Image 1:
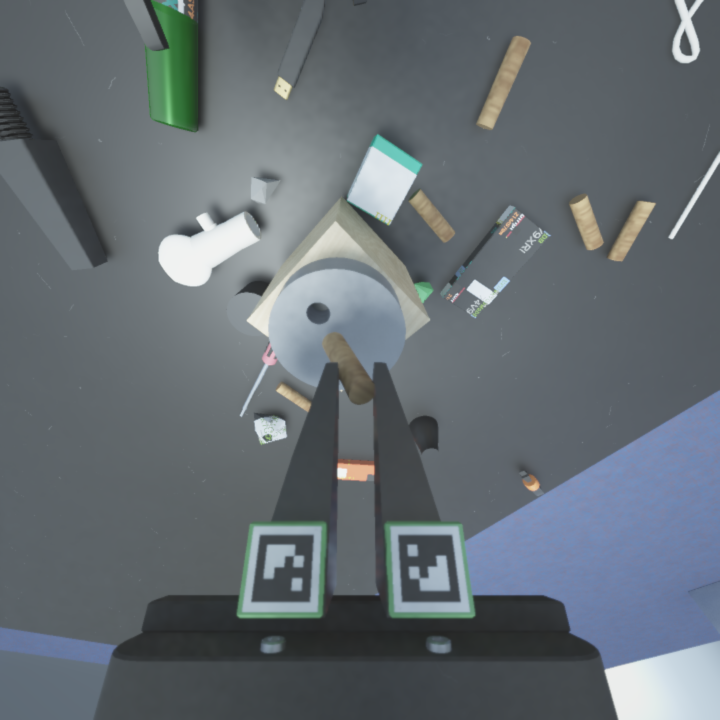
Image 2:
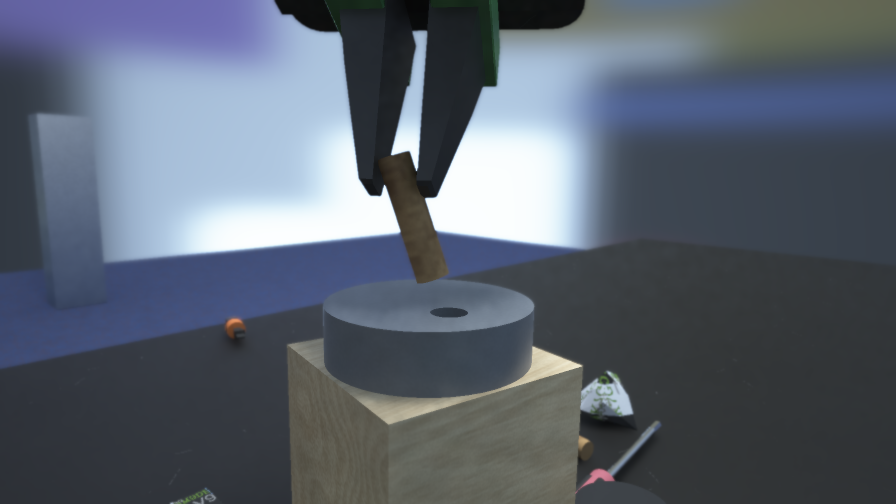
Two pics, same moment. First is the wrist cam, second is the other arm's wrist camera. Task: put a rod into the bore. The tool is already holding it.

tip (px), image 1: [333, 342]
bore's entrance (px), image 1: [318, 313]
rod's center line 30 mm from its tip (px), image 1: [355, 381]
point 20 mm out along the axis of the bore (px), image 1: [313, 336]
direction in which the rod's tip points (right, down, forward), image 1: [-0.33, -0.51, 0.80]
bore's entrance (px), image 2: [449, 312]
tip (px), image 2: [433, 277]
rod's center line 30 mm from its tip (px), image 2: [401, 180]
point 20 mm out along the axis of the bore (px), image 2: [450, 240]
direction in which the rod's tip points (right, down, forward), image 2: [0.30, 0.95, 0.12]
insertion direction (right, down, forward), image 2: [-0.02, 0.99, 0.16]
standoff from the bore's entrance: 7 mm
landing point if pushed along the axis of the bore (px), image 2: [432, 302]
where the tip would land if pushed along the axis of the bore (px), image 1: [334, 334]

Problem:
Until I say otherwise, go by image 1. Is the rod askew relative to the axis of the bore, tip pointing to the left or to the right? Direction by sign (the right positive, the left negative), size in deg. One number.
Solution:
-18

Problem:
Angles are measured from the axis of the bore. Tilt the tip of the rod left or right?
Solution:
Right

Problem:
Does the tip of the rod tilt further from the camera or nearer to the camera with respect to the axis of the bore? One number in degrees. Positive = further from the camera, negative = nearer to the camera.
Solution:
5

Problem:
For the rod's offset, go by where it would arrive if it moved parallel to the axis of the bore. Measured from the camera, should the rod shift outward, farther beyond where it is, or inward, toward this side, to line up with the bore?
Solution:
Inward

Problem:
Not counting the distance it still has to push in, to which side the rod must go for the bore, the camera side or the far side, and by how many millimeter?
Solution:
To the camera side, 9 mm.

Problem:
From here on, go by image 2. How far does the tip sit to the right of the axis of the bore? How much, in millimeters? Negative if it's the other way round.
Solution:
-5

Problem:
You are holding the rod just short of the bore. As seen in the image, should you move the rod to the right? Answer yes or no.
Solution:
Yes
